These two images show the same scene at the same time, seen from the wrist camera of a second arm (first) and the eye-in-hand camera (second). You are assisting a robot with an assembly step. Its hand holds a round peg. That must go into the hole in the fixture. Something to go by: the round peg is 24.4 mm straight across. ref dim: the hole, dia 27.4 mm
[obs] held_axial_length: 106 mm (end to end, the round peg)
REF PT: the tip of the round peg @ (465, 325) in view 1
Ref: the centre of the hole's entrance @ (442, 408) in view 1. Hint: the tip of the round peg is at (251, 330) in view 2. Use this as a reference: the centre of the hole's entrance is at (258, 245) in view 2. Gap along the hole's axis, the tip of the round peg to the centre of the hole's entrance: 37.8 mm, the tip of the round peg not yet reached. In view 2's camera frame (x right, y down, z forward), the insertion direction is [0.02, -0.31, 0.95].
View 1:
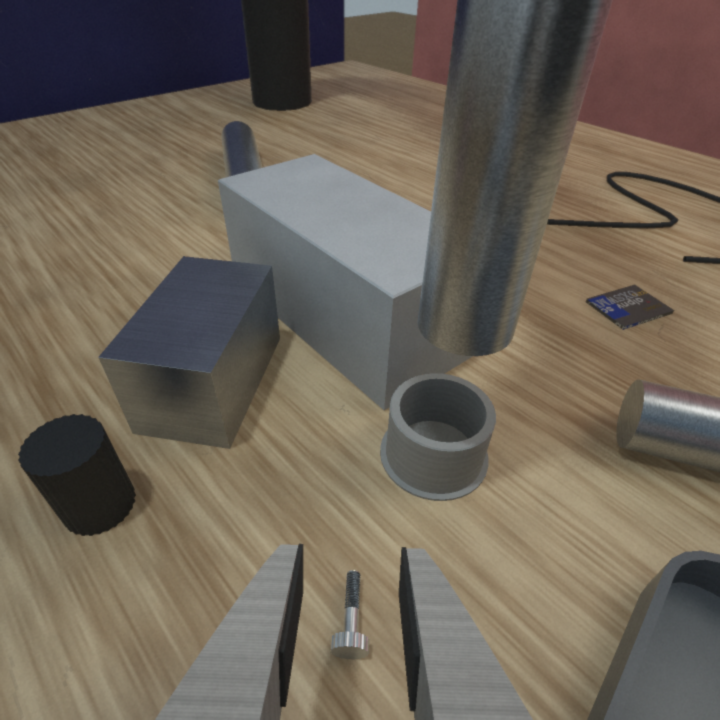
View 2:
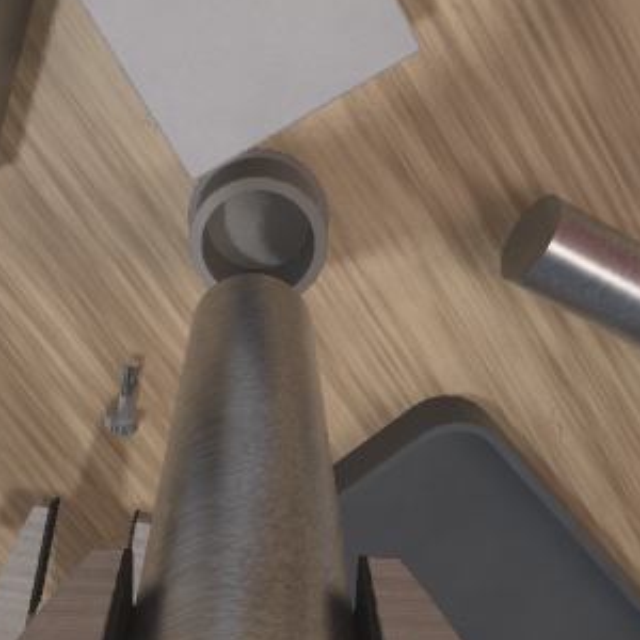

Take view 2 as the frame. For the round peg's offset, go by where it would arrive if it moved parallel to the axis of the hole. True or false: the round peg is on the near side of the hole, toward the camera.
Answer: False
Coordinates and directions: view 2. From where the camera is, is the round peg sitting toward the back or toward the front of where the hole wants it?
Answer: back
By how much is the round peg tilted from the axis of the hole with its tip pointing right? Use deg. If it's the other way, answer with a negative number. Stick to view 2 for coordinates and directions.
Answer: 0
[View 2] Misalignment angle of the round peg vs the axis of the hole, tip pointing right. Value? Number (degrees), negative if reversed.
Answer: 0
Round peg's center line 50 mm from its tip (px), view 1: (509, 112)
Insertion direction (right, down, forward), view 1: [-0.01, 0.73, 0.68]
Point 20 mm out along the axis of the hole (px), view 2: (257, 273)
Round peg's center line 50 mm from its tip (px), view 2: (248, 466)
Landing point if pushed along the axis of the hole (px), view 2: (253, 268)
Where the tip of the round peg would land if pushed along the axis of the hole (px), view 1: (444, 422)
